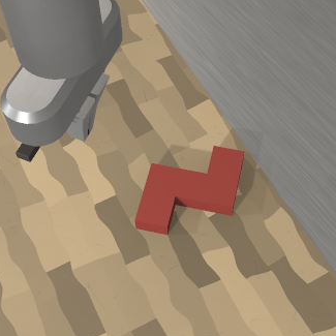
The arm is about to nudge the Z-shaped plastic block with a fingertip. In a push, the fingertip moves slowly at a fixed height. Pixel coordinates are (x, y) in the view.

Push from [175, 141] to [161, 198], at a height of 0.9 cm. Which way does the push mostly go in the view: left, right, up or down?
down

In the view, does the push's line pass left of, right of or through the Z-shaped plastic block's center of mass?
Left of it

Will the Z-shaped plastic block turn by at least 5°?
Yes.
